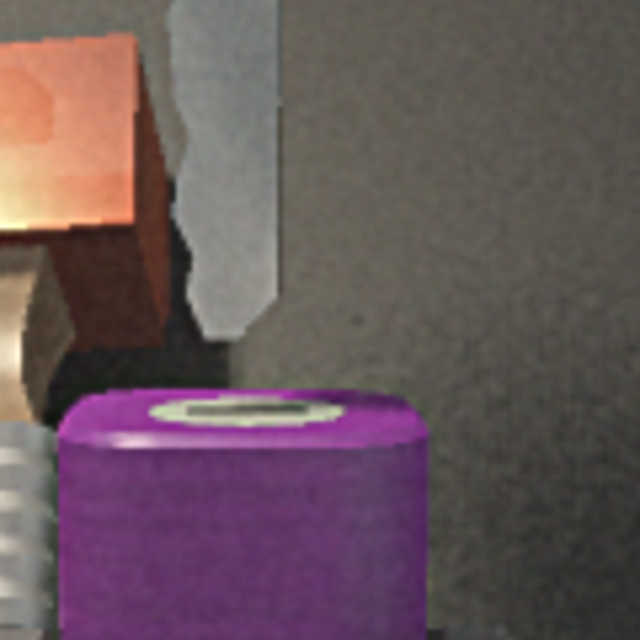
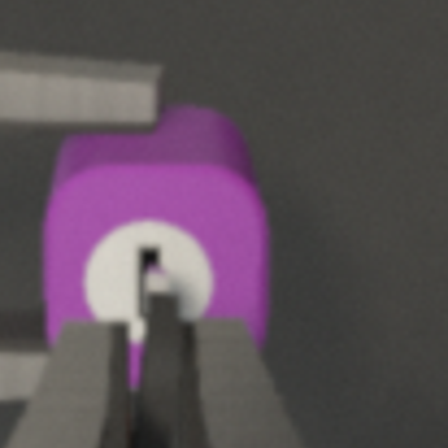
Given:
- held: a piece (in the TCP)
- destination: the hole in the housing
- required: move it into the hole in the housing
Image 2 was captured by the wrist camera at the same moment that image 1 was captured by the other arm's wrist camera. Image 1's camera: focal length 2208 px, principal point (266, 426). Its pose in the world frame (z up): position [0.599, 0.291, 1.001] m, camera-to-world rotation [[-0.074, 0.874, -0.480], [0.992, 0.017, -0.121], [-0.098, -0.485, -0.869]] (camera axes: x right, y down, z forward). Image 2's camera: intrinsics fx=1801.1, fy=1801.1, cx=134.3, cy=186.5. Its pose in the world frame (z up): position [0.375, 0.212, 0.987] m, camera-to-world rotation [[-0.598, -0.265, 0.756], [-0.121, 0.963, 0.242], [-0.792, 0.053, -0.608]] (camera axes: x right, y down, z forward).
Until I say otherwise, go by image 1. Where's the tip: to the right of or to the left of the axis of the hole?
Left

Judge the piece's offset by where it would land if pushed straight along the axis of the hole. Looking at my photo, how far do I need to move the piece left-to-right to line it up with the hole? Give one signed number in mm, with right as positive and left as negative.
+1.7 mm

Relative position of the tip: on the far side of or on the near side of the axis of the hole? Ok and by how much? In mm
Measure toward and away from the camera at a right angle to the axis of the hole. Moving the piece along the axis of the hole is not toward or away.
Far side, 0.7 mm

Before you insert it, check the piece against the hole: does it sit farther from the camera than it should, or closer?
Farther

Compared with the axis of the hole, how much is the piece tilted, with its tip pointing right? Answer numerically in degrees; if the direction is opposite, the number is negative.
0

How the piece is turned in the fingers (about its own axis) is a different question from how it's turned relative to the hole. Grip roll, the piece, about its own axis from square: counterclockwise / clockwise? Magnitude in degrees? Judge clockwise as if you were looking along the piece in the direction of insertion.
Clockwise, 6°
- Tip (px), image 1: (223, 336)
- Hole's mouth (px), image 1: (247, 411)
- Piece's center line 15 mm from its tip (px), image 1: (223, 124)
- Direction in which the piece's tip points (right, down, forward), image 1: [0.00, 0.99, 0.15]
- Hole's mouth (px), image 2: (148, 282)
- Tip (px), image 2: (155, 282)
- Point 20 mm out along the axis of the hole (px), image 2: (148, 341)
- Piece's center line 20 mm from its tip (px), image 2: (154, 343)
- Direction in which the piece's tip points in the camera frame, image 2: [0.01, -0.25, 0.97]
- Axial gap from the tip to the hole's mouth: 5.4 mm
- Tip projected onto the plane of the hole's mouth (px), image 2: (154, 268)
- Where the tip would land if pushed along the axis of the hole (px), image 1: (223, 410)

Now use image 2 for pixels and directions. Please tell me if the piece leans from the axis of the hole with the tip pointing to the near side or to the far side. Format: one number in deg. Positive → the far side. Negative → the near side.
0
